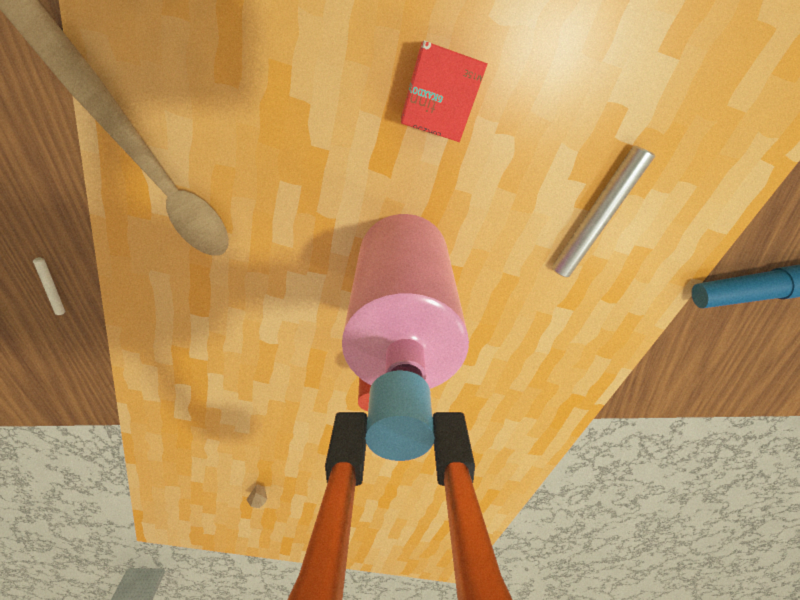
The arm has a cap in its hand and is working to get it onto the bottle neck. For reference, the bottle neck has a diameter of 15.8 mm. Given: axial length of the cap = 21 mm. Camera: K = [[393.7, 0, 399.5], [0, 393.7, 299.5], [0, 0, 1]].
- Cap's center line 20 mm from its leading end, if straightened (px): (400, 437)
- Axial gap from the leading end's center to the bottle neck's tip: 8.3 mm
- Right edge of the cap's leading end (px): (430, 392)
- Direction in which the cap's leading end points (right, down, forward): [0.00, -0.53, 0.85]
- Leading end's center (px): (400, 392)
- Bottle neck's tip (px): (405, 376)
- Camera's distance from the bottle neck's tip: 15.4 cm
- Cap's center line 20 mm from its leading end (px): (400, 437)
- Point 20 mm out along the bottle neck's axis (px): (406, 417)
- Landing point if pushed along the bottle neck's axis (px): (400, 376)

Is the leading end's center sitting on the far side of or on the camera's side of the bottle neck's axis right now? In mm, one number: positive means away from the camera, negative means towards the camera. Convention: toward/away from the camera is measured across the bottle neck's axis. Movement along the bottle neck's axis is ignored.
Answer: 0.1
